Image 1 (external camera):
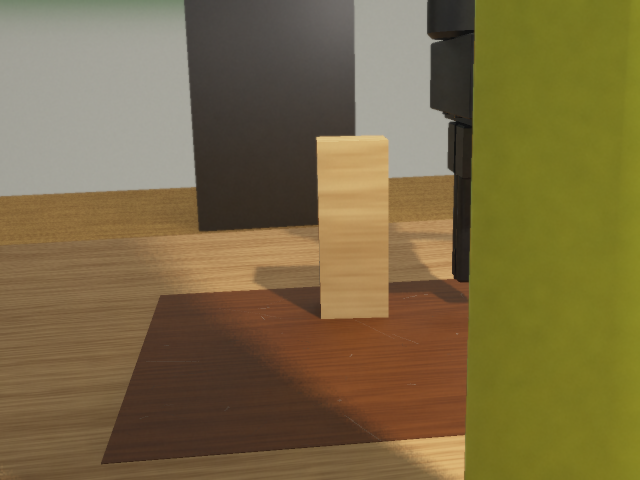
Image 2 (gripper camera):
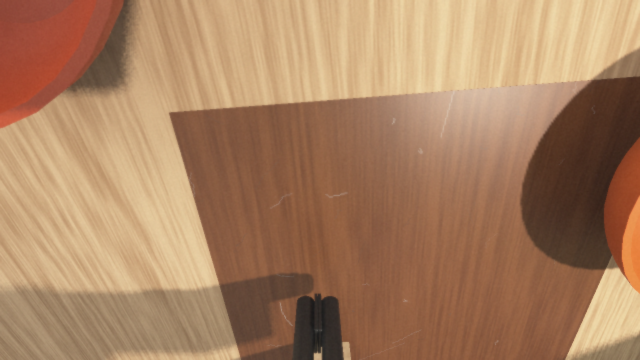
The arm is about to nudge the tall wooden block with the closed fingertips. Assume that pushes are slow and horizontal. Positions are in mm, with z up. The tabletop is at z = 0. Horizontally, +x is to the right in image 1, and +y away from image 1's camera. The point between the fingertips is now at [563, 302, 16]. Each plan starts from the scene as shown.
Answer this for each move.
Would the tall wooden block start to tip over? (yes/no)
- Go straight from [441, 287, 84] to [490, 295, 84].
yes
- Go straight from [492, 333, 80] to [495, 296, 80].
yes
